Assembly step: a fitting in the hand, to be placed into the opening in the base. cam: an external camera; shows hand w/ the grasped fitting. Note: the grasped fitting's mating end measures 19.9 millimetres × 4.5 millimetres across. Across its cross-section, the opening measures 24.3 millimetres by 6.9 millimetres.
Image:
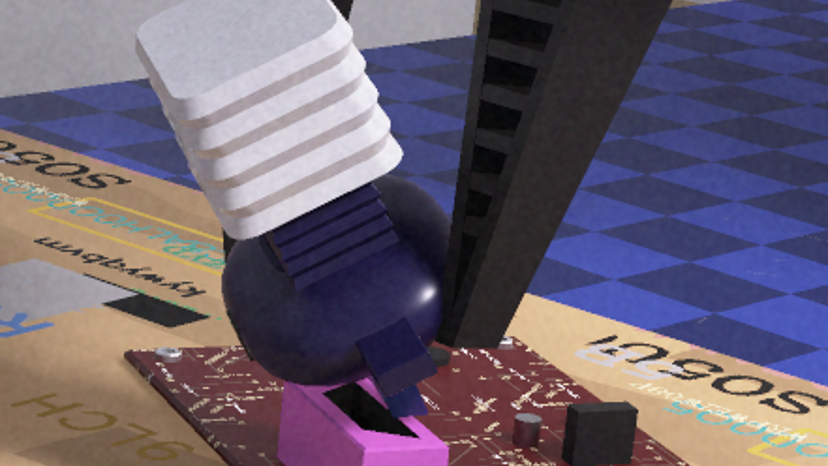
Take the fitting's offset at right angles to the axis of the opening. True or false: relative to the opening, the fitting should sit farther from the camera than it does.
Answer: False

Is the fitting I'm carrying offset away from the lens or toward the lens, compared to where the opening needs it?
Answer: It's offset away from the lens.

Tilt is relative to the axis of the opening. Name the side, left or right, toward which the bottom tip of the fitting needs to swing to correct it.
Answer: left

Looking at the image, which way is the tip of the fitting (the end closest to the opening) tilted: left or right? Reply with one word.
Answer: right

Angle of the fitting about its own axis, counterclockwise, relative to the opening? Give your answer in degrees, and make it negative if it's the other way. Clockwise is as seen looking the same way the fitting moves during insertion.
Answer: -7

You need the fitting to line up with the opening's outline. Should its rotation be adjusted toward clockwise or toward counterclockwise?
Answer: It should be adjusted toward counterclockwise.

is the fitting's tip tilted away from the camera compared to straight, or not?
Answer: yes

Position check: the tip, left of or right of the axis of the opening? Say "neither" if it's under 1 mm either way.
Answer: right

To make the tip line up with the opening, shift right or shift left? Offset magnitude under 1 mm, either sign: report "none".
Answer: left

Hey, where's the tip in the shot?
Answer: (393, 388)

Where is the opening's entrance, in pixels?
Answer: (364, 410)

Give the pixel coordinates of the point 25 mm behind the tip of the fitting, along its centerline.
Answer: (333, 250)

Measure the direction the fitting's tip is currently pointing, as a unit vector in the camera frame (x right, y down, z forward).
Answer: [0.36, 0.77, 0.53]

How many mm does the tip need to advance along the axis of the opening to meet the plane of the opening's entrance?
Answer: 2.2 mm

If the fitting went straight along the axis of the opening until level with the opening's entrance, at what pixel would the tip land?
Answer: (392, 403)
